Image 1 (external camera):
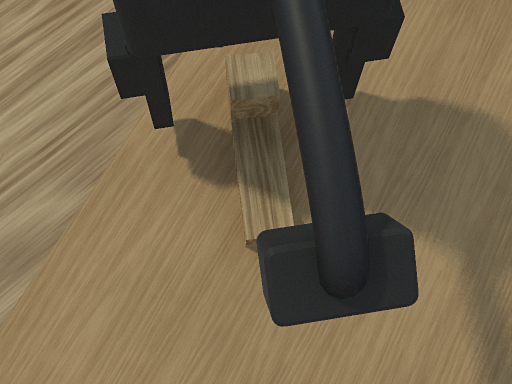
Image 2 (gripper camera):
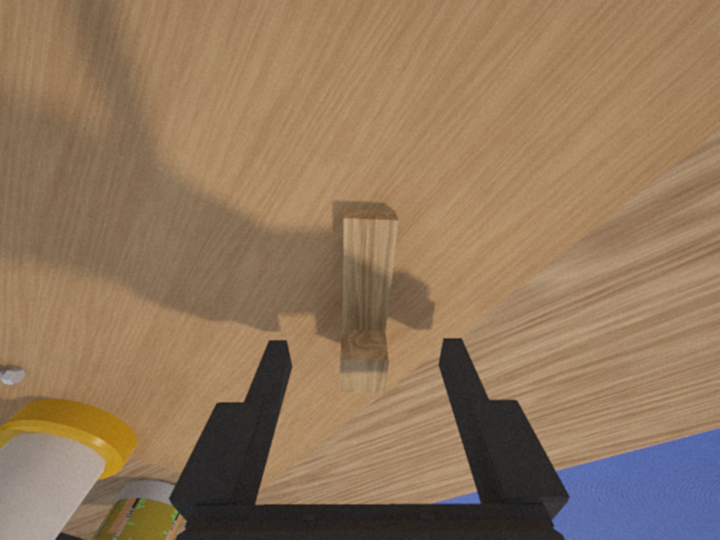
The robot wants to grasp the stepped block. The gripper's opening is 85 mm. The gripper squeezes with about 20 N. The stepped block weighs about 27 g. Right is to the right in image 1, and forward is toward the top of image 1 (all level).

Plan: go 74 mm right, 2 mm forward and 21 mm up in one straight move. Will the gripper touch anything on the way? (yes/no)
yes
